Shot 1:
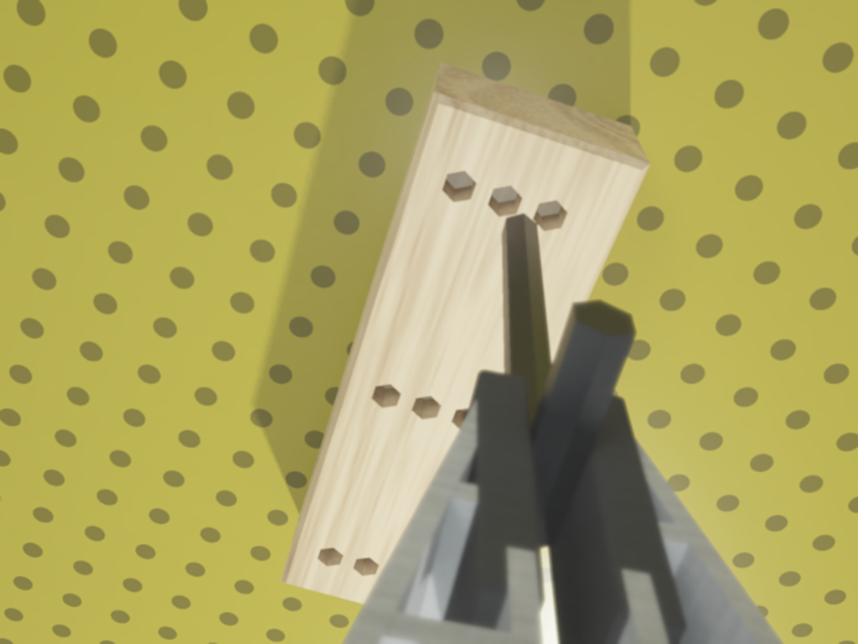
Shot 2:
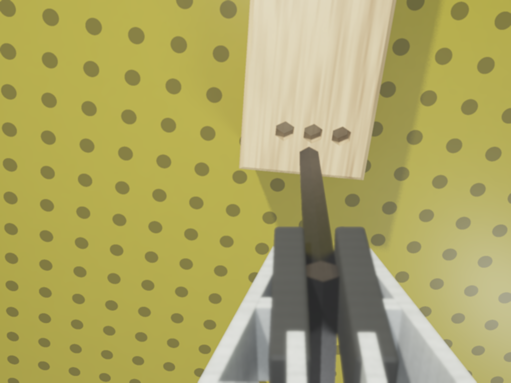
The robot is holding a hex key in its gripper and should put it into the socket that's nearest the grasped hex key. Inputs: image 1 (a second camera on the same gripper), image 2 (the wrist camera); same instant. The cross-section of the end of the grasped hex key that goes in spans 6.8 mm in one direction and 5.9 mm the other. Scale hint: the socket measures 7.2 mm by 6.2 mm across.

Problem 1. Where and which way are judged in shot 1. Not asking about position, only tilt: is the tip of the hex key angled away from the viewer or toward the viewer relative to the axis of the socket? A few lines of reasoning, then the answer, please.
If it were straight, the hex key would be seen about 23° from end-on
It's seen about 25° from end-on
Its tail end leans 25 - 23 = 2° away from the viewer, so its tip points toward the viewer
Answer: toward
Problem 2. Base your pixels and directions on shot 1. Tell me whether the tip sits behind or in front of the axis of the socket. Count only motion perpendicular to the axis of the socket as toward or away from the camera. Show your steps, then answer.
Shot 1: tip at (519, 228), socket at (504, 201)
Shot 2: tip at (308, 156), socket at (312, 133)
Let g be the gap along the axis, d the offset away from shot 1's camera, and s the offset to the right in shot 1
s ≈ 2.4 mm
In shot 1 it looks 5.0 mm out along the axis: 0.36 g + 0.93 d - 0.02 s = 5.0
In shot 2 it looks 6.8 mm out along the axis: 0.33 g - 0.93 d + 0.16 s = 6.8
Solving: g = 16.6 mm, d = -1.0 mm
Answer: in front
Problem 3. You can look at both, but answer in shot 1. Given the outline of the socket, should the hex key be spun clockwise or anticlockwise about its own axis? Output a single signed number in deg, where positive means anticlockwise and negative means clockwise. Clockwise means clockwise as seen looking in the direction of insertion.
-6
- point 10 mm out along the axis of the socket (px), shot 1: (505, 220)
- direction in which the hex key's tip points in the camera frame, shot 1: [0.06, -0.51, 0.86]
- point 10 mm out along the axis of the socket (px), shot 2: (314, 143)
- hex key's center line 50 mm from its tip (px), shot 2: (316, 231)
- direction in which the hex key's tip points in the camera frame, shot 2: [0.06, -0.39, 0.92]
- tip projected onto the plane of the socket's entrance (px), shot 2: (307, 138)
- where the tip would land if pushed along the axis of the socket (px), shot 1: (516, 195)
